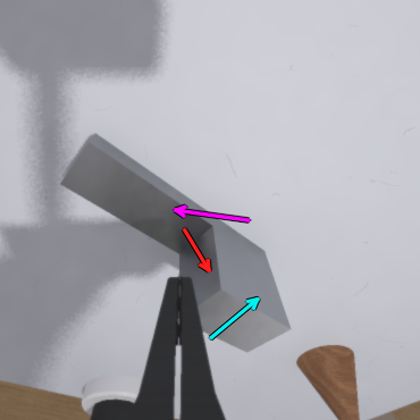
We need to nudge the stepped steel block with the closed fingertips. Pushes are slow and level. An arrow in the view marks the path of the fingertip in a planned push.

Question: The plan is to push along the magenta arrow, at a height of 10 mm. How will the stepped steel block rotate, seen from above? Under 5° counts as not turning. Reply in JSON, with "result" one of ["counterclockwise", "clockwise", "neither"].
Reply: {"result": "counterclockwise"}
